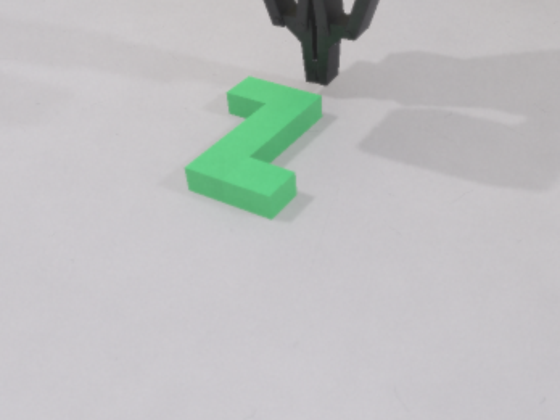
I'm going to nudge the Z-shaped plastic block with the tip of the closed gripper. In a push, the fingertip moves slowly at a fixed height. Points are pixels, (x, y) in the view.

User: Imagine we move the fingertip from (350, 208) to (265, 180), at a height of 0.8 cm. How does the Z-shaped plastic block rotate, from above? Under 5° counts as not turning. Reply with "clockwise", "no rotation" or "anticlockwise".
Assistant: clockwise
